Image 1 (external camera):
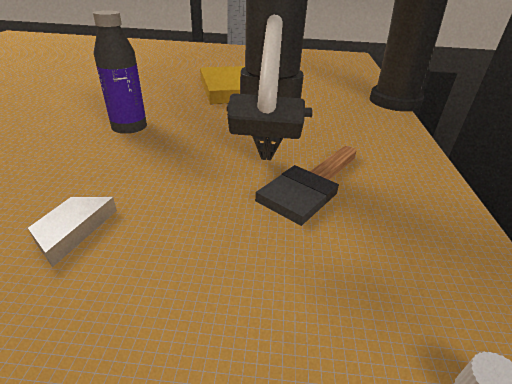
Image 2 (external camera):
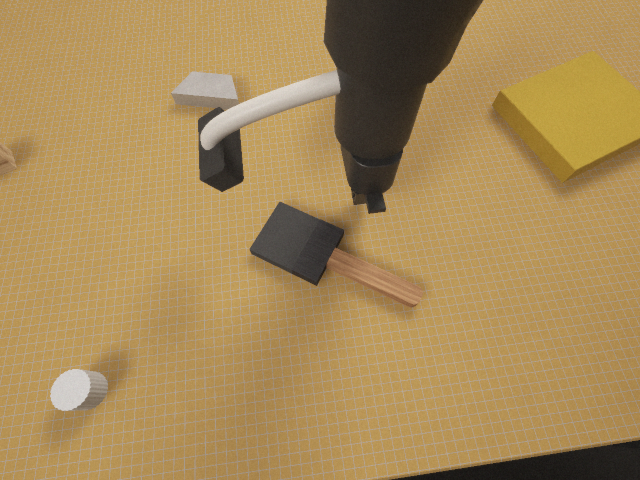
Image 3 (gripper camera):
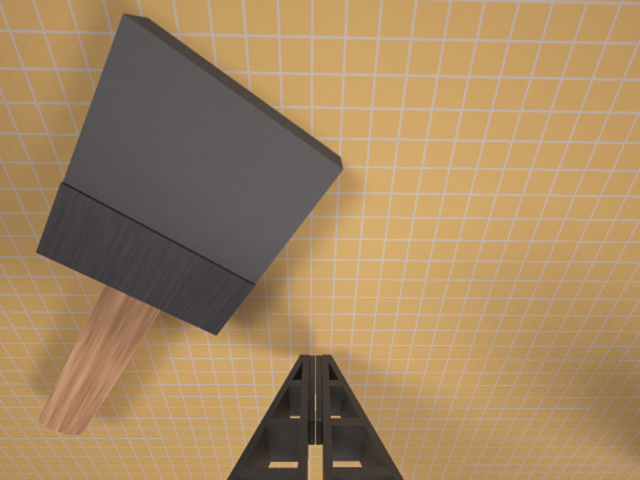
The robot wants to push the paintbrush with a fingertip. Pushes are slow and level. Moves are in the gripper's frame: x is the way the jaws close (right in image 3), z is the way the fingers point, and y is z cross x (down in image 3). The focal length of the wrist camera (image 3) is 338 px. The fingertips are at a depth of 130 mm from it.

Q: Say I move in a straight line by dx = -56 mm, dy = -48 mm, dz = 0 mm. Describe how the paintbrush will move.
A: It slides along with almost no turn.

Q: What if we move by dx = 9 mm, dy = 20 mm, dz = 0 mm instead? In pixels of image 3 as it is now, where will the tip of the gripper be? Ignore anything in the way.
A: [336, 400]

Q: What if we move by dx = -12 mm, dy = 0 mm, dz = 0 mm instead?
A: [283, 367]
